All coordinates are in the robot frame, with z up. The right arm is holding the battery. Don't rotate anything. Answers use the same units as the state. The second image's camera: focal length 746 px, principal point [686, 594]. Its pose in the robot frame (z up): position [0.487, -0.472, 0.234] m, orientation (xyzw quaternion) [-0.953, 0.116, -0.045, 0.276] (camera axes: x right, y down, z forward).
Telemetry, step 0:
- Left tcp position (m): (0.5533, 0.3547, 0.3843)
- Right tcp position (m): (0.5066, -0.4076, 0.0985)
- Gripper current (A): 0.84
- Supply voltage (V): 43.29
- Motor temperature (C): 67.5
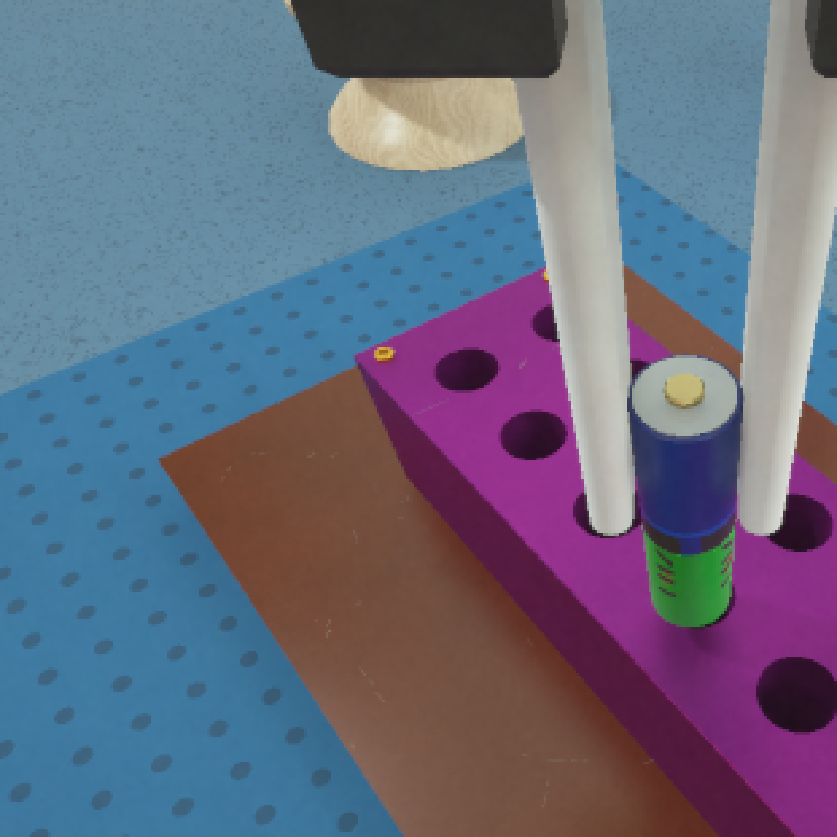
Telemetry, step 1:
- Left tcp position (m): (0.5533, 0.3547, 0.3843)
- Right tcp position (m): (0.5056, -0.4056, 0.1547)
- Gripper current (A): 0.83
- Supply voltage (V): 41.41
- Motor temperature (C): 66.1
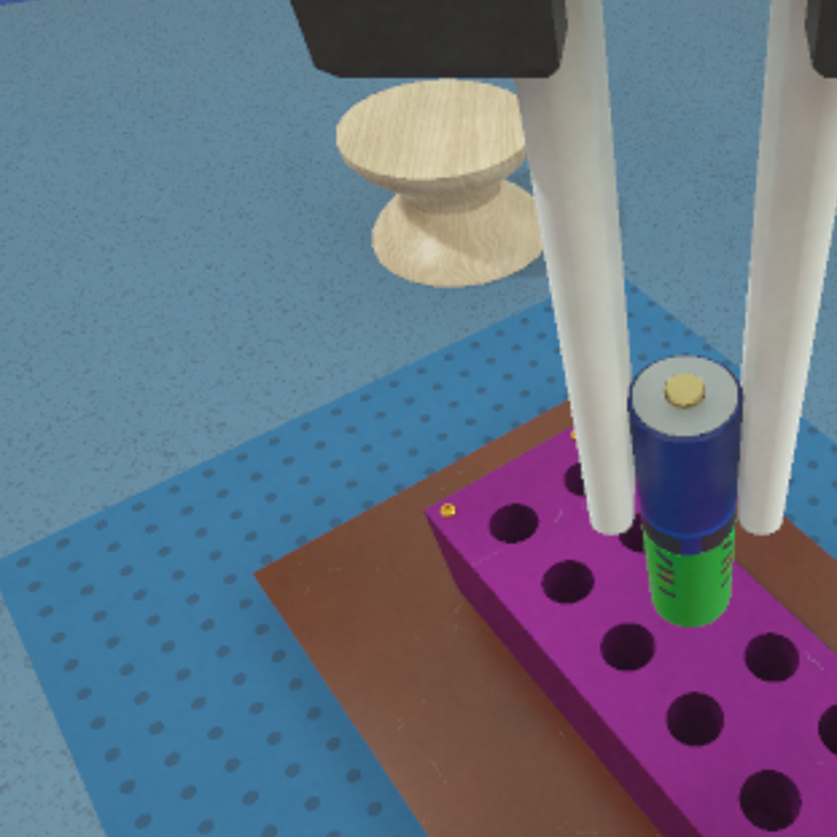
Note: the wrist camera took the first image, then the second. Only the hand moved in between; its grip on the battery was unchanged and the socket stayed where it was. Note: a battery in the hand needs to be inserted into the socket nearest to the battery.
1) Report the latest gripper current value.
0.83 A

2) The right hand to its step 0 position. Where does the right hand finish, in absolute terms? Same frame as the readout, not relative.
(0.5066, -0.4076, 0.0985)
